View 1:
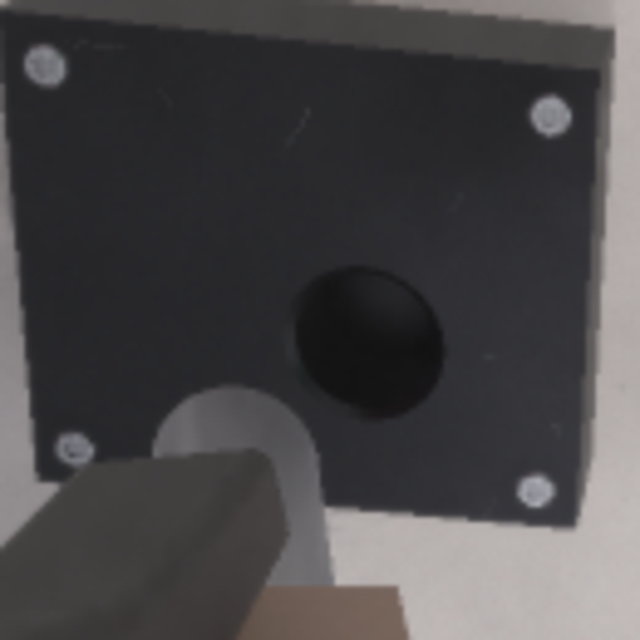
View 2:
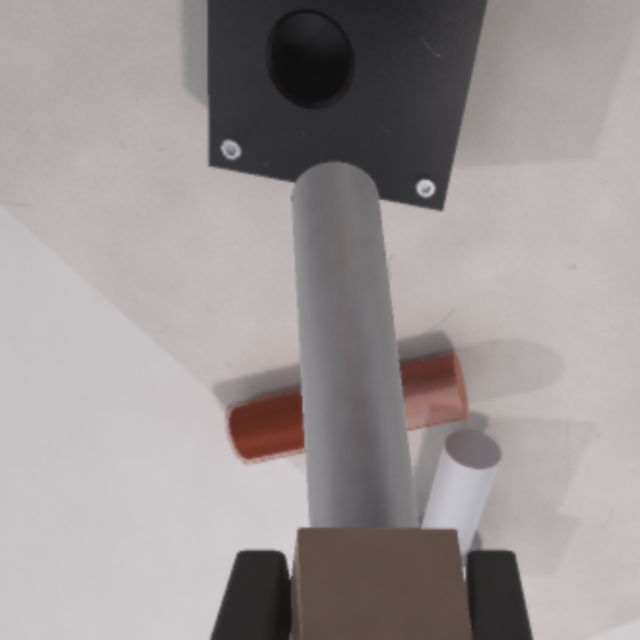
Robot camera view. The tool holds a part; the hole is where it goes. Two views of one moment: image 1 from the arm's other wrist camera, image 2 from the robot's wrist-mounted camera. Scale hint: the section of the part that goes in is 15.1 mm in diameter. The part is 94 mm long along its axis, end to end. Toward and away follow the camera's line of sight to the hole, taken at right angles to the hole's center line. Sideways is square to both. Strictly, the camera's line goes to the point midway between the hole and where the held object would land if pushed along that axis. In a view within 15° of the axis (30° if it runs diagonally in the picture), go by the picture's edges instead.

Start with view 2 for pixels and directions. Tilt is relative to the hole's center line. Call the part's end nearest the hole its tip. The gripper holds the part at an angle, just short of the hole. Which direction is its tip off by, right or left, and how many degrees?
Left, 10 degrees

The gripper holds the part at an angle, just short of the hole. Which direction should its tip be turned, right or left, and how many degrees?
Right, 10 degrees

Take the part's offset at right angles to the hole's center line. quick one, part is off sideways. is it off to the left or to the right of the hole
to the right

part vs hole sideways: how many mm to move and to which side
9.7 mm, left

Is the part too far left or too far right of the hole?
right

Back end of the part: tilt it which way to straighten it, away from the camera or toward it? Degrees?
Toward the camera, 12°
